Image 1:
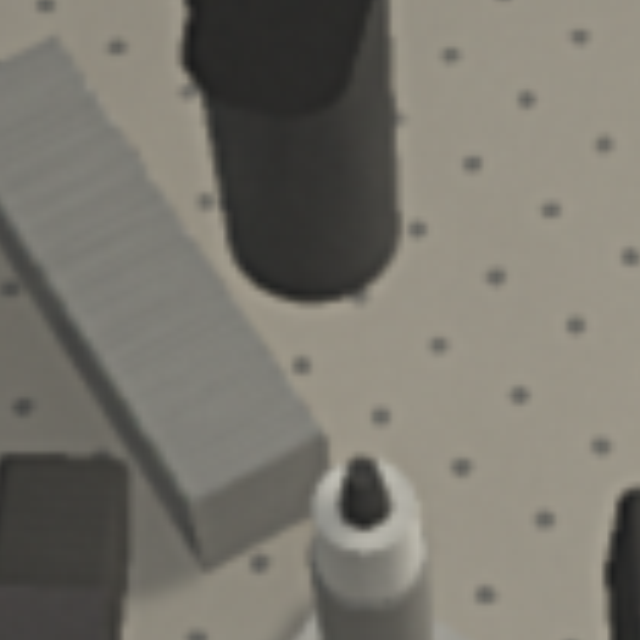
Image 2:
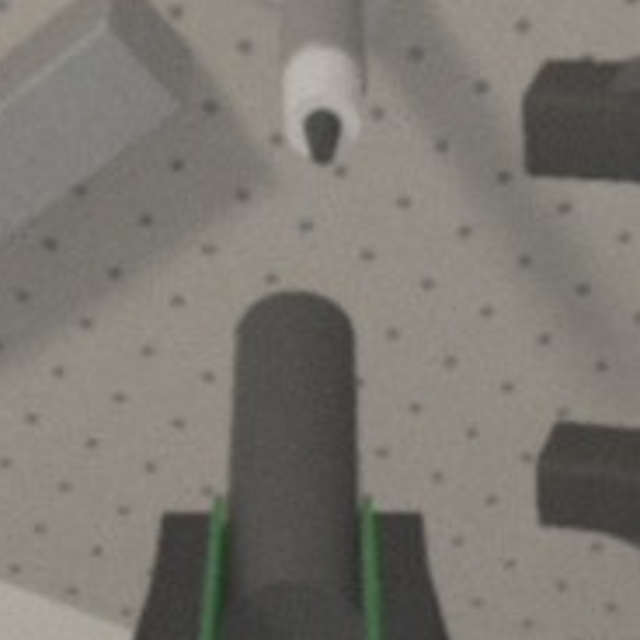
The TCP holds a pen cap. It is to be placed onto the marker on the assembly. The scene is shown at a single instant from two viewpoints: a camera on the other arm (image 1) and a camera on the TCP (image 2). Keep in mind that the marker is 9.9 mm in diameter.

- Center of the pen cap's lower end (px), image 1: [313, 231]
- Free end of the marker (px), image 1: [361, 471]
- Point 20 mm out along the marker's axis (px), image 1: [351, 358]
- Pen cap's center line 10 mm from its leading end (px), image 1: [304, 154]
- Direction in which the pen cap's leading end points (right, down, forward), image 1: [0.02, 0.40, 0.92]
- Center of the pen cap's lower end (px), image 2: [295, 338]
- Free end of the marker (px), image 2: [322, 155]
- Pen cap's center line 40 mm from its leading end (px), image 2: [292, 599]
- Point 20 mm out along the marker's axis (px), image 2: [323, 248]
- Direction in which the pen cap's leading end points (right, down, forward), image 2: [0.00, -0.68, 0.74]
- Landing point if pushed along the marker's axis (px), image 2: [297, 174]
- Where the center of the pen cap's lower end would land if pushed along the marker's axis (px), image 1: [335, 437]

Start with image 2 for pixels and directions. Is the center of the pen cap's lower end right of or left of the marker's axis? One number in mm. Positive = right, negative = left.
-3.0

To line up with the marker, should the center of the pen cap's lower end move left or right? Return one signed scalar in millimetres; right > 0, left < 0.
3.0

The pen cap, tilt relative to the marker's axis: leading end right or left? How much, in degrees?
0 degrees

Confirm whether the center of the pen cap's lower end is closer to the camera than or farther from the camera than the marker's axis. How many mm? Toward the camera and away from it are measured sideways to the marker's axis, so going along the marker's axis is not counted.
Farther, 2.6 mm

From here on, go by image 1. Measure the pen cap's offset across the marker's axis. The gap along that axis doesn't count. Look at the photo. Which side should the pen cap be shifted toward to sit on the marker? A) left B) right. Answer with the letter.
B
